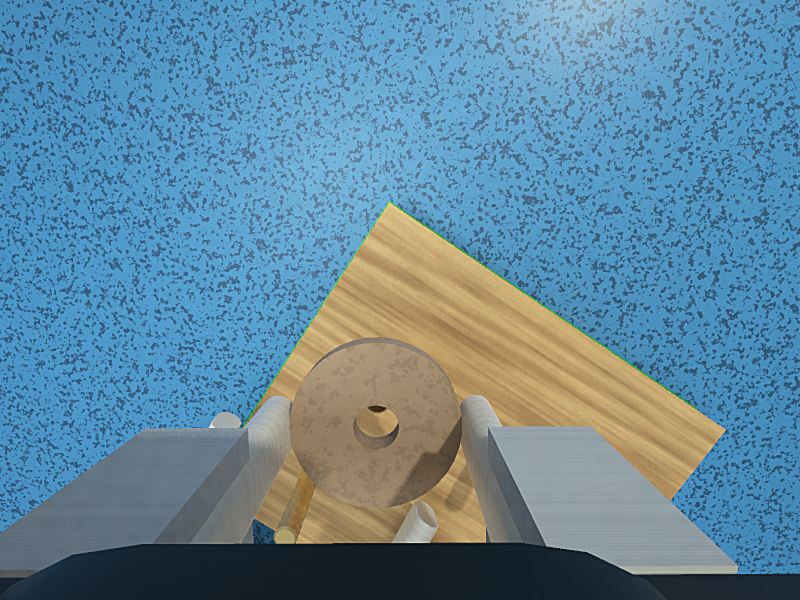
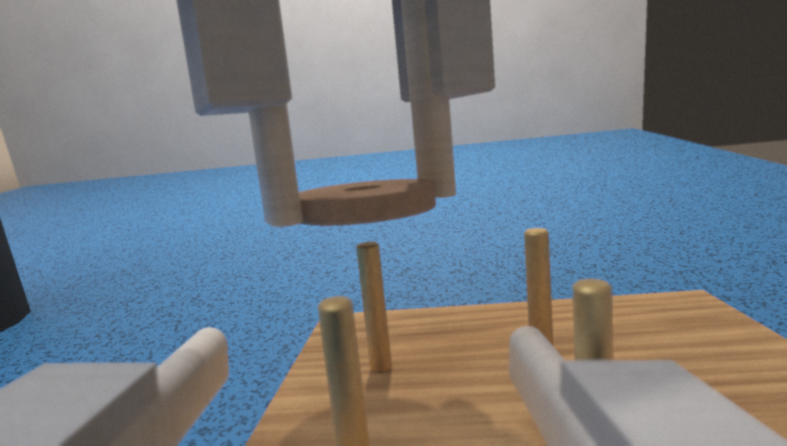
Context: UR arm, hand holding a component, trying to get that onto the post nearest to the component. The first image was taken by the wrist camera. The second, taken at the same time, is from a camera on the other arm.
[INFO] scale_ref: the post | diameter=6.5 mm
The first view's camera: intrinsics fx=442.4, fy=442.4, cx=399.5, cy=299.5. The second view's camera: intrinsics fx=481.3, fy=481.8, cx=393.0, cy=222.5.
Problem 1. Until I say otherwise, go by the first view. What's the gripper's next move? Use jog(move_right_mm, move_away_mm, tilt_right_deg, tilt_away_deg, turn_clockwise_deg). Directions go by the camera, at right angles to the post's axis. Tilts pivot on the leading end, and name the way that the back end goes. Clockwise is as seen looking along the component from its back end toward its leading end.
jog(-0.4, -0.2, 0, 0, 0)
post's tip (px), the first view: (377, 402)
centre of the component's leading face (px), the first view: (377, 416)
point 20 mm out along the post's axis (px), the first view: (373, 435)
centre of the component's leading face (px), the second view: (365, 211)
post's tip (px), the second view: (367, 243)
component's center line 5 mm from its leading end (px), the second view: (363, 193)
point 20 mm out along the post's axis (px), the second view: (359, 171)
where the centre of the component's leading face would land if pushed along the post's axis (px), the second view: (368, 243)
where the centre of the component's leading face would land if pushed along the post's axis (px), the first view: (379, 403)
